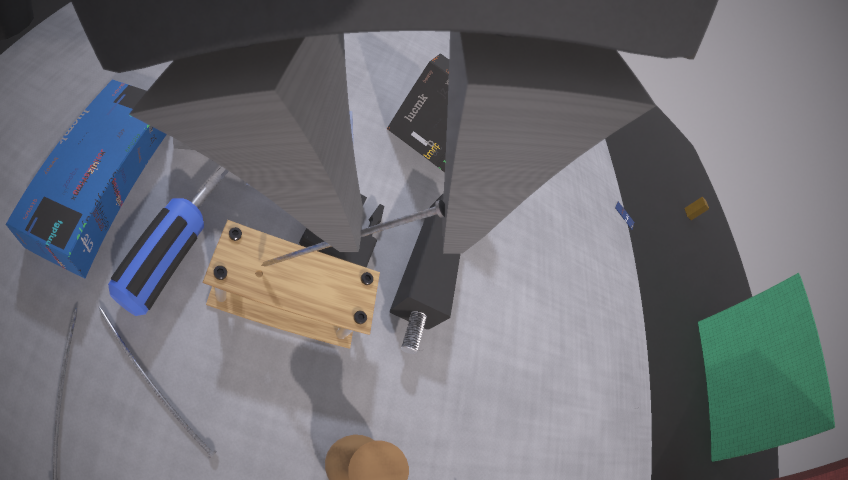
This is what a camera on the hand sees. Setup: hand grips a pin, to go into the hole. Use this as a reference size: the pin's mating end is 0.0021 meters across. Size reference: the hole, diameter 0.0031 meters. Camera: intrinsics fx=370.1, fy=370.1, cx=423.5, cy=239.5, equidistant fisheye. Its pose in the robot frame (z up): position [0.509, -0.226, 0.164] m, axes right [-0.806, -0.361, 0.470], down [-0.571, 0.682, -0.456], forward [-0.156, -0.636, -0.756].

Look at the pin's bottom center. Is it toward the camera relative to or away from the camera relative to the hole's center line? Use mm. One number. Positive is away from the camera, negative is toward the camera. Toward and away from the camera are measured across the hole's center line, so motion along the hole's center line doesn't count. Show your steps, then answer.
Bottom at (261, 265), hole at (259, 273)
Gap along the axis ≈ 1.9 mm
Pushed straight in, it lands at (260, 267)
Its miss has a component of 6.5 px away from the camera
Scale that way ≈ 2.37 px/mm
Offset = 6.5 / 2.37 = 2.7 mm
Answer: +2.7

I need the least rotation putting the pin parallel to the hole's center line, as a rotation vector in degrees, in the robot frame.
[-10, 29, 0]

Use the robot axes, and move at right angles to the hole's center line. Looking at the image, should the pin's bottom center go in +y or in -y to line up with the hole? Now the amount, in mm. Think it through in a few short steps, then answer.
Move right ≈ -0.1 mm, along [-0.92, -0.40, 0.00]
Move away from the camera ≈ -2.7 mm, along [0.40, -0.92, 0.00]
y: -0.1 × -0.4 + -2.7 × -0.92 = 2.5 mm
Answer: +y, 2.5 mm

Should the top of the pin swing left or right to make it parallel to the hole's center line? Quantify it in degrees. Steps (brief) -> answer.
Bottom at (261, 265)
50 mm back along its center line: (358, 234)
If it were straight, that would be at (280, 191)
The difference has a component of 88.7 px right
At about 3.48 px/mm, that's 88.7 / 3.48 = 25.5 mm
Its top leans asin(25.5 / 50) = 31° that way, so its bottom points left
Answer: left, 31 degrees

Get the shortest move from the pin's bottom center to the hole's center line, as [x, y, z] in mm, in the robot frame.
[-1.0, 2.5, 0.0]

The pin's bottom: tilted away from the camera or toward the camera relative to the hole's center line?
away

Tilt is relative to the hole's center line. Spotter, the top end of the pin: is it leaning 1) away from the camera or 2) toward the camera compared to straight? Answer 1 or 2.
2

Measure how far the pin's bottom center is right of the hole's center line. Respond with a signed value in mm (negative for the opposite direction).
+0.1
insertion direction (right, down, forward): [-0.47, 0.46, 0.76]
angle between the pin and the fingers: 59 degrees
